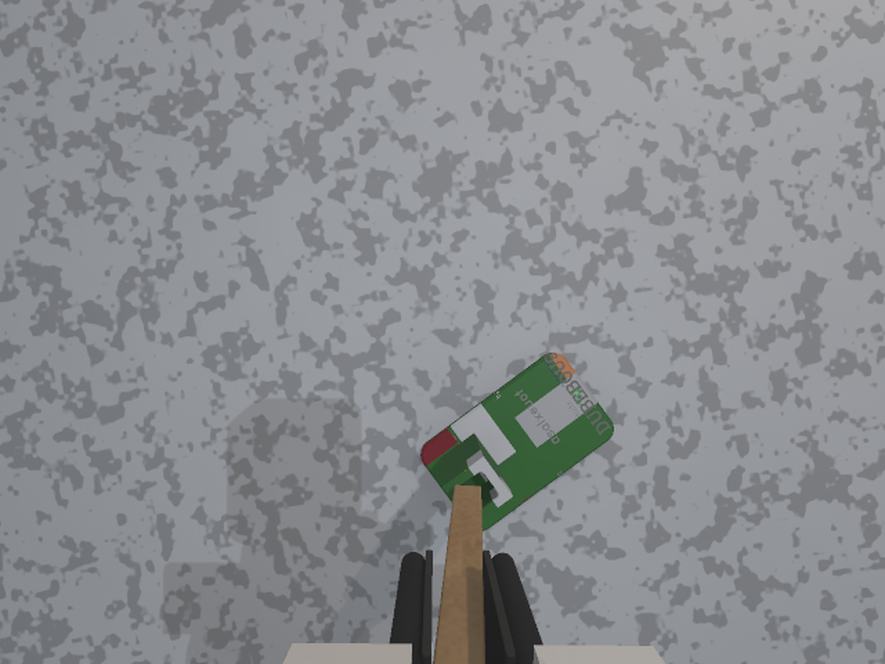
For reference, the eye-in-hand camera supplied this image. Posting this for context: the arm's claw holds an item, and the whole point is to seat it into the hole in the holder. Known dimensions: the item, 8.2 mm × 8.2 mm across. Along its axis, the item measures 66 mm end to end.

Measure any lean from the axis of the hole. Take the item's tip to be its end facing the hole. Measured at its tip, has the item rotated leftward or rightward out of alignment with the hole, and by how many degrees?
Rightward, 6.9°

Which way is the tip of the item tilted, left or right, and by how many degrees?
Right, 6.9 degrees

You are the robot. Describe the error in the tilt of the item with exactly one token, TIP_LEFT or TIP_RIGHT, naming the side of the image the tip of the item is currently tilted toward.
TIP_RIGHT

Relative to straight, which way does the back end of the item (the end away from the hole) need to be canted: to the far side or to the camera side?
Camera side

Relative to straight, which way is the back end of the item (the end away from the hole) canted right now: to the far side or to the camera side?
Far side

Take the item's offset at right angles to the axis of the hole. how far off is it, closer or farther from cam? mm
farther, 0.7 mm

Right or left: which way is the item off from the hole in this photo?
It's off to the left.

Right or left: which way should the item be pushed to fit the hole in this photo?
It should be pushed to the right.

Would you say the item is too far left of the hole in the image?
Yes
